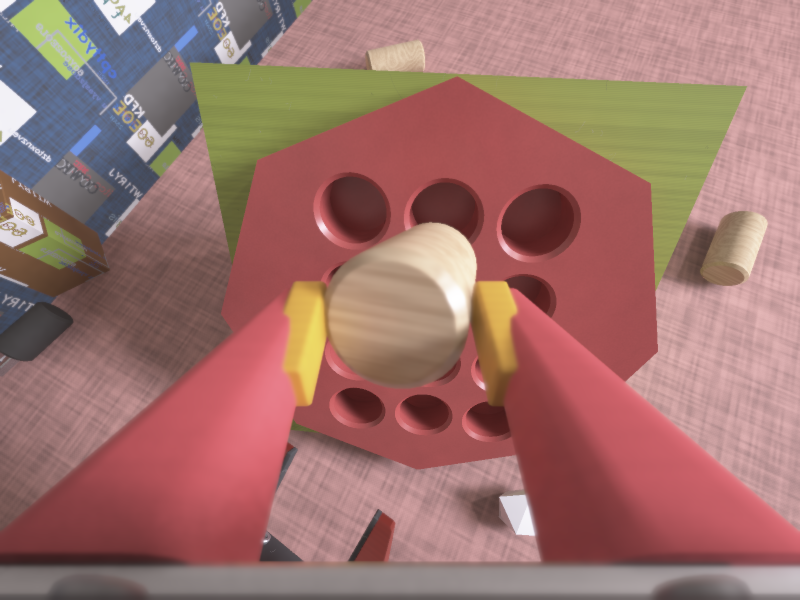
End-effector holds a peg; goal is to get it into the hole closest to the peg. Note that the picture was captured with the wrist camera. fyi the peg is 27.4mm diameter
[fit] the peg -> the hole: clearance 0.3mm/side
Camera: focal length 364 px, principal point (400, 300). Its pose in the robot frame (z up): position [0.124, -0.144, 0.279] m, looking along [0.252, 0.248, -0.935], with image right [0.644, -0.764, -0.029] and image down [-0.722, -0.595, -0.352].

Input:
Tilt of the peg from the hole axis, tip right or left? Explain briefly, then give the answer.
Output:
Tip at (432, 266)
50 mm back along its center line: (395, 318)
If it were straight, that would be at (428, 371)
The difference has a component of 31.7 px left
At about 5.16 px/mm, that's 31.7 / 5.16 = 6.1 mm
Its tail end leans asin(6.1 / 50) = 7° that way, so its tip points right
Answer: right
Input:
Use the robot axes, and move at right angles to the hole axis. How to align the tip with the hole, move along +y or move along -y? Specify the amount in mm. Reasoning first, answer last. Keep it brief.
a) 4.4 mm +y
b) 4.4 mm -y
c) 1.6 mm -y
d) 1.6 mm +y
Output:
Move right ≈ 3.8 mm, along [0.61, -0.79, 0.07]
Move to the far side ≈ -3.2 mm, along [-0.47, -0.43, -0.77]
y: 3.8 × -0.79 + -3.2 × -0.43 = -1.6 mm
Answer: c
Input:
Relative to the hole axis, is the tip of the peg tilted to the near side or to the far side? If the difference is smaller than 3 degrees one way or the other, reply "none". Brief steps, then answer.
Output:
Tip at (432, 266)
50 mm back along its center line: (395, 318)
If it were straight, that would be at (428, 371)
The difference has a component of 47.2 px to the near side
At about 4.17 px/mm, that's 47.2 / 4.17 = 11.3 mm
Its tail end leans asin(11.3 / 50) = 13° that way, so its tip points to the far side
Answer: far side
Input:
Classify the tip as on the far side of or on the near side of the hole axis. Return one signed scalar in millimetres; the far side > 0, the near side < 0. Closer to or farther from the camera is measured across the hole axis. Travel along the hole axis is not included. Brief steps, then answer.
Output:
Tip at (432, 266), hole at (443, 219)
Gap along the axis ≈ 38.2 mm
Pushed straight in, it lands at (434, 227)
Its miss has a component of 7.8 px to the far side
Scale that way ≈ 2.4 px/mm
Offset = 7.8 / 2.4 = 3.2 mm
Answer: 3.2
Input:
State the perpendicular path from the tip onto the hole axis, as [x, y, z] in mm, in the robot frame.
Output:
[3.9, -1.6, 2.7]
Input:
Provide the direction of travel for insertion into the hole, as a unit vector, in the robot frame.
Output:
[0.64, 0.44, -0.64]
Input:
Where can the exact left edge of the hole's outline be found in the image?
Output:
(408, 219)
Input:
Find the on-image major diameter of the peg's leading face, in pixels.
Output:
74
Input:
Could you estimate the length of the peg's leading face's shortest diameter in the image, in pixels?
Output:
72
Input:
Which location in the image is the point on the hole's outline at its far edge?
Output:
(443, 251)
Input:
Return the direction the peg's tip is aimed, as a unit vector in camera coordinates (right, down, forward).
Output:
[0.22, -0.28, 0.93]
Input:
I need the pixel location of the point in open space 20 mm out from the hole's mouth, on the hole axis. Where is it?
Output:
(444, 236)
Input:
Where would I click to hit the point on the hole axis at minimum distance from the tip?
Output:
(444, 256)
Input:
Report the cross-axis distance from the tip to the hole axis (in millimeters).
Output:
5.0
